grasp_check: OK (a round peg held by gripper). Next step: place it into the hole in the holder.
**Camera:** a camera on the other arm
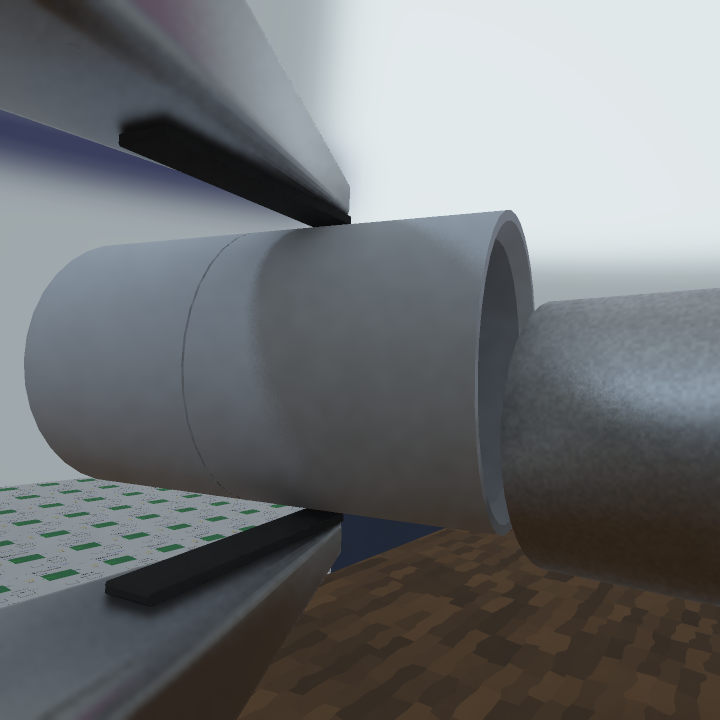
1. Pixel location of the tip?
(558, 432)
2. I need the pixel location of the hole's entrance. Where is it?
(512, 372)
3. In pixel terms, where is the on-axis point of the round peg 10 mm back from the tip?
(648, 438)
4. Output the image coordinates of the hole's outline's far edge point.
(532, 378)
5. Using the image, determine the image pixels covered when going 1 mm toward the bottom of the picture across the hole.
7.9
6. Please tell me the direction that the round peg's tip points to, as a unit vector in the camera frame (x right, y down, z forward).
[-0.78, 0.02, 0.63]
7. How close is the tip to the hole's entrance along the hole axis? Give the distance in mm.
5.7 mm
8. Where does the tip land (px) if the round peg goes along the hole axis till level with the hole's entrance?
(511, 429)
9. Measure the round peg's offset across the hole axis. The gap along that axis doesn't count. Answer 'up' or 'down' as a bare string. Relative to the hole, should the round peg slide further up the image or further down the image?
up
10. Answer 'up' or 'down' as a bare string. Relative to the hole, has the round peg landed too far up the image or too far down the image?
down
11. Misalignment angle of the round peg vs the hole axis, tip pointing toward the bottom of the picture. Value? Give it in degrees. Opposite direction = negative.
1
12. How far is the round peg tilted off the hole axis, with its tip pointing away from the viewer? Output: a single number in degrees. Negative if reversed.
14
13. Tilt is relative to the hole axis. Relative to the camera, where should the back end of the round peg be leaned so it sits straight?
Away from the camera
